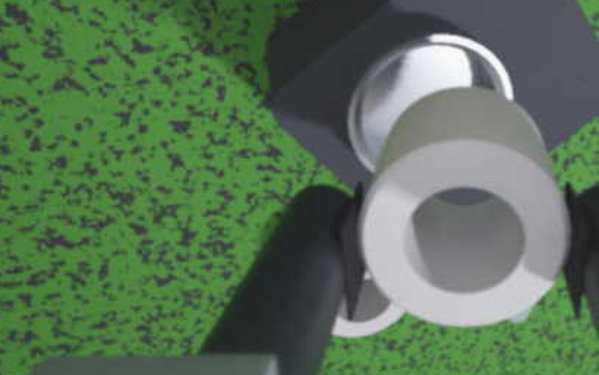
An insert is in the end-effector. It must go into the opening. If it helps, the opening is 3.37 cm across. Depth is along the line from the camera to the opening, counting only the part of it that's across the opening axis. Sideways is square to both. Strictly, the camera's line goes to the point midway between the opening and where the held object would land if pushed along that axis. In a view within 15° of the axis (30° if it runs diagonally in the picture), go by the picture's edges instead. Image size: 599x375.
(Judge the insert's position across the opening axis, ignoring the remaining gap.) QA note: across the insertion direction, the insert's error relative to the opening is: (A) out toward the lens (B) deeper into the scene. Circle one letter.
A
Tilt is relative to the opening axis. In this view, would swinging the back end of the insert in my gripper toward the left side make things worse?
Yes
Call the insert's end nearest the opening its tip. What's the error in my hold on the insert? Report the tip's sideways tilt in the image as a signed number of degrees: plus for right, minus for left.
12°
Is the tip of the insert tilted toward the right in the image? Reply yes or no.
yes
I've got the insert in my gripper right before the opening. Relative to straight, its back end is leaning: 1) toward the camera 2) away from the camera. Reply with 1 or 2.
1
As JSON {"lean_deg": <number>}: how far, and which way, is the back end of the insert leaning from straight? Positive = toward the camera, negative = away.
{"lean_deg": 17}
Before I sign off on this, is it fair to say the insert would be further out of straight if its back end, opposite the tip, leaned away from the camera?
No
